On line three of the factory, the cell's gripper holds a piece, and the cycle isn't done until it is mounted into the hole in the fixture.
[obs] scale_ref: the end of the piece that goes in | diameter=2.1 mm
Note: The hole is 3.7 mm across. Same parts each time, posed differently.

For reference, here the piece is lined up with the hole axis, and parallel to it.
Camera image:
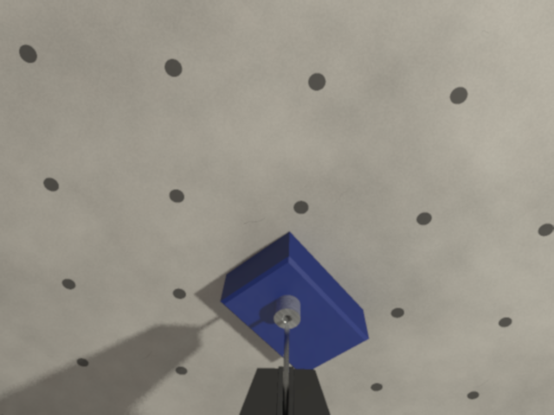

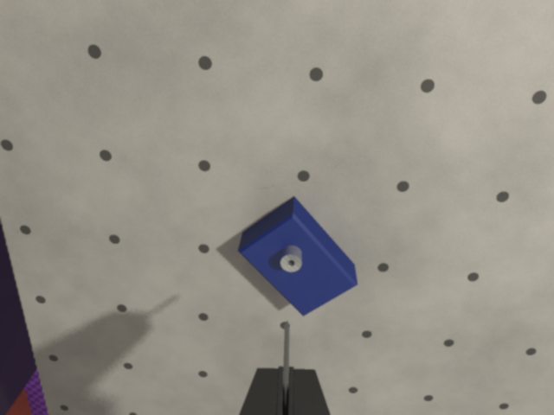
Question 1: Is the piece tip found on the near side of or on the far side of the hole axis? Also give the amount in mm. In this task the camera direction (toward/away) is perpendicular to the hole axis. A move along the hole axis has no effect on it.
6.9 mm to the near side

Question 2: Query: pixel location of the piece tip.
x=287, y=320

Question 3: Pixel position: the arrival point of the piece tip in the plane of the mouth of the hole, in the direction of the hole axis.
x=291, y=252

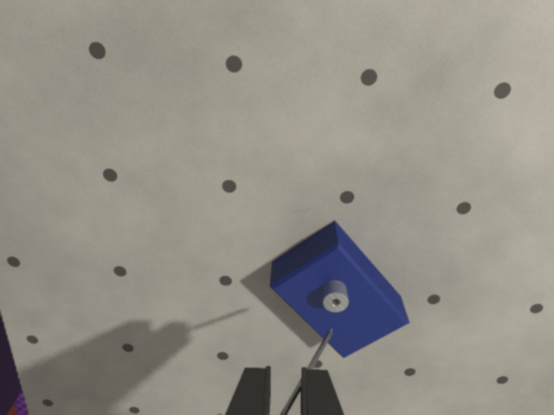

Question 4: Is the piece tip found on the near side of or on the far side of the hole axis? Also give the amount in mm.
0.0 mm

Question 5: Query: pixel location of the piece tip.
x=332, y=328

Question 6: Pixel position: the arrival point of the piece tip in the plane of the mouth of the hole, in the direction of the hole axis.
x=329, y=303

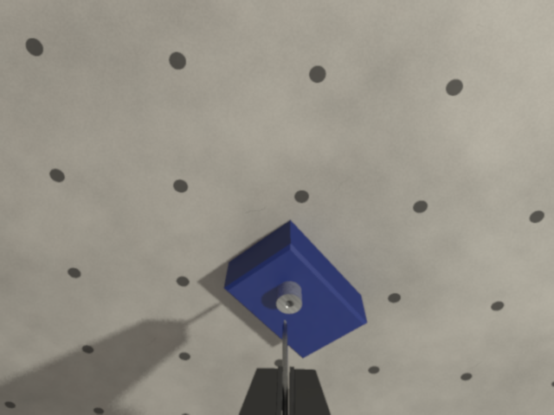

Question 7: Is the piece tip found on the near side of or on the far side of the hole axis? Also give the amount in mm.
0.5 mm to the far side

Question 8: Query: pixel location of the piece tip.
x=284, y=320

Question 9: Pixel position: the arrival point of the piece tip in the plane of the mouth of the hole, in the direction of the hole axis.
x=285, y=304

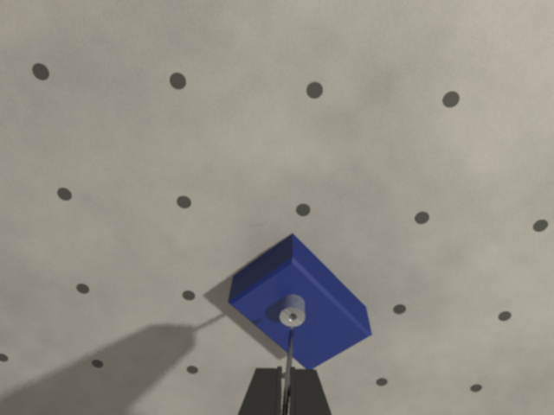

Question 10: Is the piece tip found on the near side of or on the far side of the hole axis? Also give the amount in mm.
2.2 mm to the near side

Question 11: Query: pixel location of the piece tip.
x=292, y=326

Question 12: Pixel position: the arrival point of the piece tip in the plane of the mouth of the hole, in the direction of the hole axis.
x=292, y=313

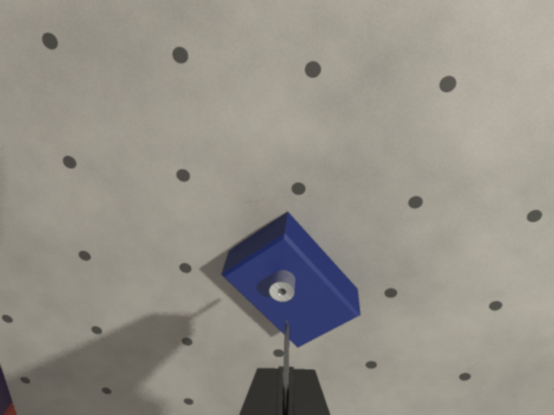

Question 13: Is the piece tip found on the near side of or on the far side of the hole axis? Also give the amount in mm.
0.9 mm to the far side

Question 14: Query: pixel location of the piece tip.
x=287, y=320

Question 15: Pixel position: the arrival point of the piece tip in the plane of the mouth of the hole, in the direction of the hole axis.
x=289, y=294

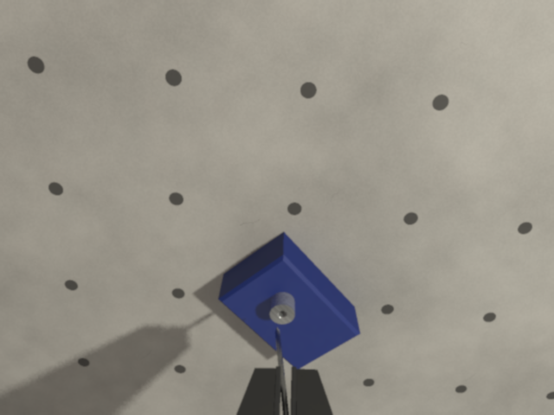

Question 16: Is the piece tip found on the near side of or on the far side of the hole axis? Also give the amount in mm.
1.5 mm to the near side

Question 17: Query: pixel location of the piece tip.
x=276, y=327

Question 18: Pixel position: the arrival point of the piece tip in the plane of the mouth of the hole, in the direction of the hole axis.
x=277, y=311

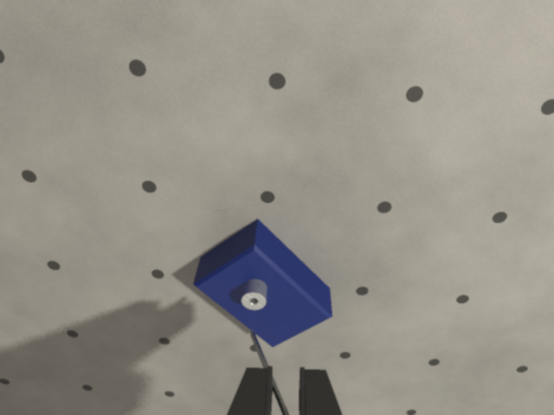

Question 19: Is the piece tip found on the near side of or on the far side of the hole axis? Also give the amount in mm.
2.5 mm to the near side

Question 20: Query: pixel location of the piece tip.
x=250, y=329

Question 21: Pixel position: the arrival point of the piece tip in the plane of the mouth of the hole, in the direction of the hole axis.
x=253, y=297
